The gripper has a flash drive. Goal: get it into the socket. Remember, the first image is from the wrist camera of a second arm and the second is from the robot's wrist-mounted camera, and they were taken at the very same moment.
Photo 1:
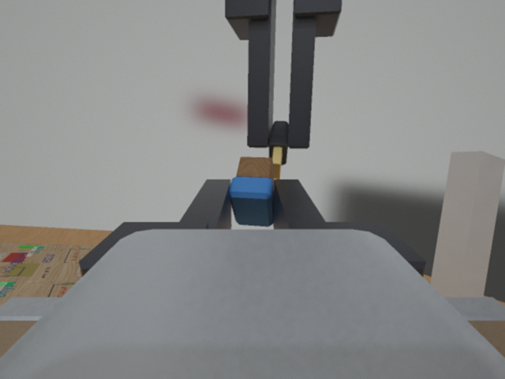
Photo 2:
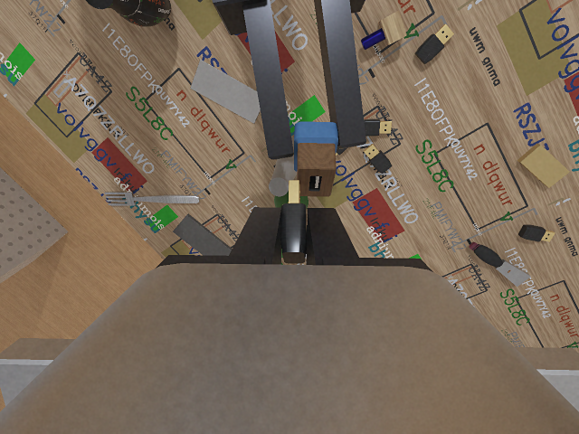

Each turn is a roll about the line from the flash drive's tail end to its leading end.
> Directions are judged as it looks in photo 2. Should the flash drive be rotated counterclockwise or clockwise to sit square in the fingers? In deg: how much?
3° clockwise
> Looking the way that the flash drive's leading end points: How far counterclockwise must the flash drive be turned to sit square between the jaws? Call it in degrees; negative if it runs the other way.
-3
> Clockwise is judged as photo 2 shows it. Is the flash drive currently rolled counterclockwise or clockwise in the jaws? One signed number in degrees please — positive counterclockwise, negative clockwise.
+3
